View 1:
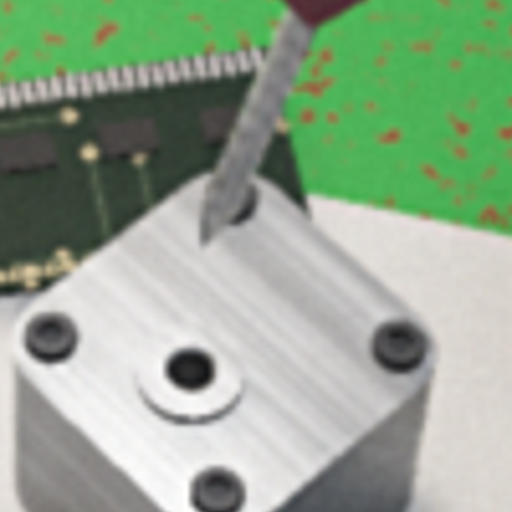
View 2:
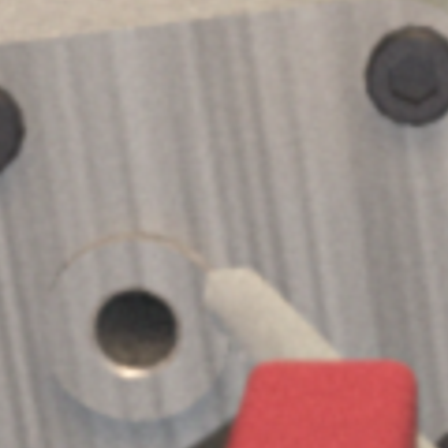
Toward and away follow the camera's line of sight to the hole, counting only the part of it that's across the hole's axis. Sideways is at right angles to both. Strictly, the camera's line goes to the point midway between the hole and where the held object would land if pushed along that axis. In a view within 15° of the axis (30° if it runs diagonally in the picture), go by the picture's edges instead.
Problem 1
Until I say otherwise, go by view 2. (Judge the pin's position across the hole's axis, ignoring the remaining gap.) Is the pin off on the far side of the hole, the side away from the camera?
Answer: No
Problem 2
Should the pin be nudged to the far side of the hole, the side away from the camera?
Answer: Yes
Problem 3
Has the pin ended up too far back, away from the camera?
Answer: No
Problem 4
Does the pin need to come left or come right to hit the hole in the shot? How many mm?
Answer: Left, 3.3 mm
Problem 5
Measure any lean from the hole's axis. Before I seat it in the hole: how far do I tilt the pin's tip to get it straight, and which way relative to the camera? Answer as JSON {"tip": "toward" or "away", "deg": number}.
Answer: {"tip": "toward", "deg": 8}
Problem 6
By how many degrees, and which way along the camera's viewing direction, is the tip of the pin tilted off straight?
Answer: 8° away from the camera
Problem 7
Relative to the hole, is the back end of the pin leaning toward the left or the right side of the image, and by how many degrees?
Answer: Toward the right side, 18 degrees
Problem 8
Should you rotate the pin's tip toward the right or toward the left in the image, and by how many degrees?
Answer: Toward the right, 18°
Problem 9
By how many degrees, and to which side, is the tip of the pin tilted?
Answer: 18° to the left
